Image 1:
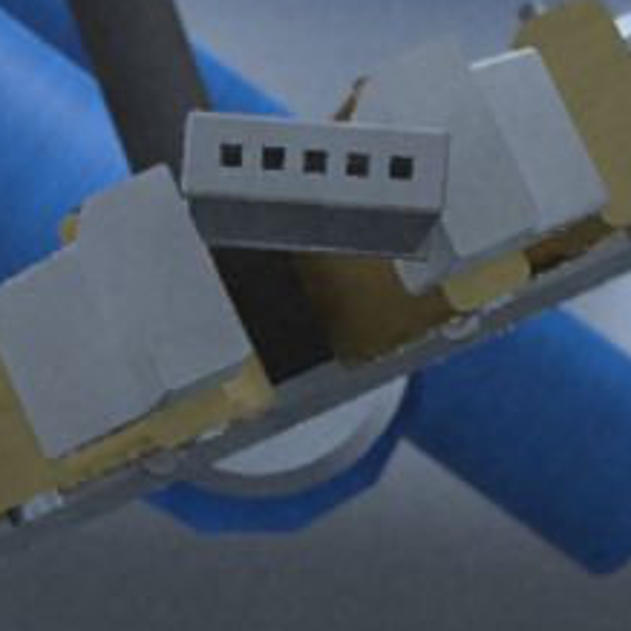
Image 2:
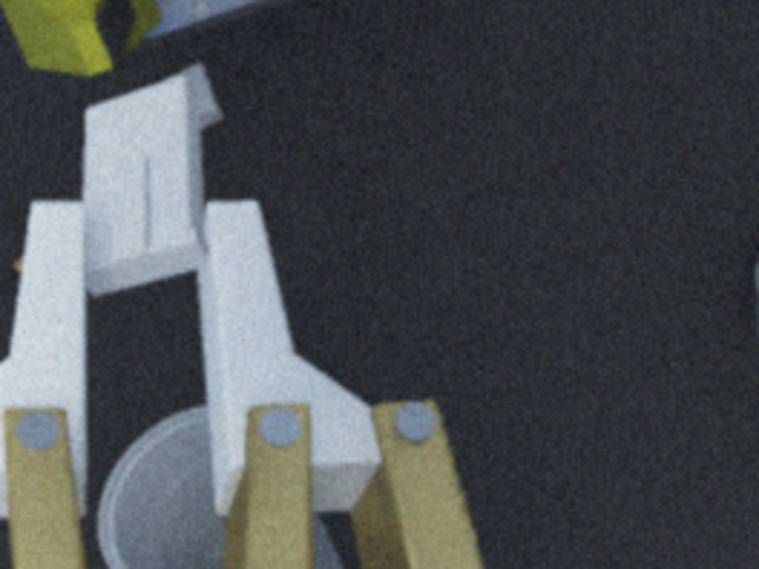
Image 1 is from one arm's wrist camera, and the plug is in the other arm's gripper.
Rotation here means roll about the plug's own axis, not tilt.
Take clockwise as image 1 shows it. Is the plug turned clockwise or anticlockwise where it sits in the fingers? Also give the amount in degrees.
Clockwise, 29 degrees
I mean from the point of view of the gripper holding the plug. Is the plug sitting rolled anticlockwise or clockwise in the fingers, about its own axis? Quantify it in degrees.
Anticlockwise, 29 degrees
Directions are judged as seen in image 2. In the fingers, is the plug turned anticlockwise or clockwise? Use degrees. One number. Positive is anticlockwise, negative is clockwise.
29
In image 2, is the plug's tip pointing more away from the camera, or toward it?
Away
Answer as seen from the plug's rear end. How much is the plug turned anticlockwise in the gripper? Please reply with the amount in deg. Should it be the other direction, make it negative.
29
